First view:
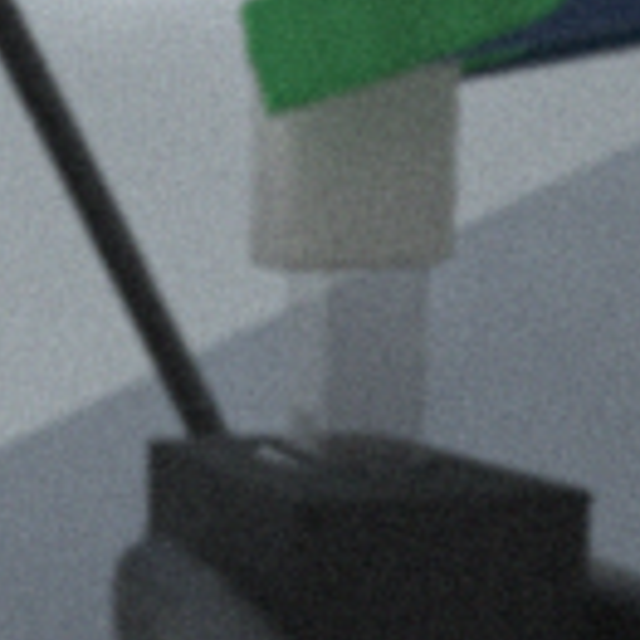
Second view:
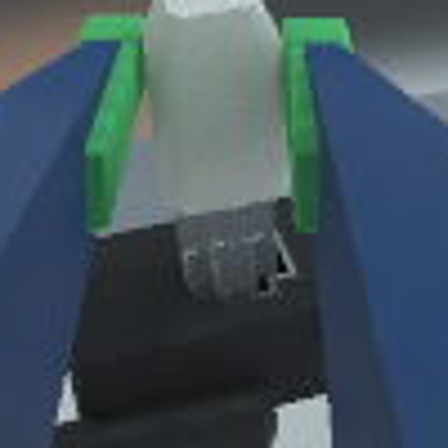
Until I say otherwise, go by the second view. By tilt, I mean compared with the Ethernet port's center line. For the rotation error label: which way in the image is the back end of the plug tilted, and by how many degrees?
Left, 2°
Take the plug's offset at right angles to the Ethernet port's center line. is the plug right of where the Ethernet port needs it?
no
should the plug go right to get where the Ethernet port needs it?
yes
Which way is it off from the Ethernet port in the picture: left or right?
Left
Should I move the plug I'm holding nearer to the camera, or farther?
I should move it farther.
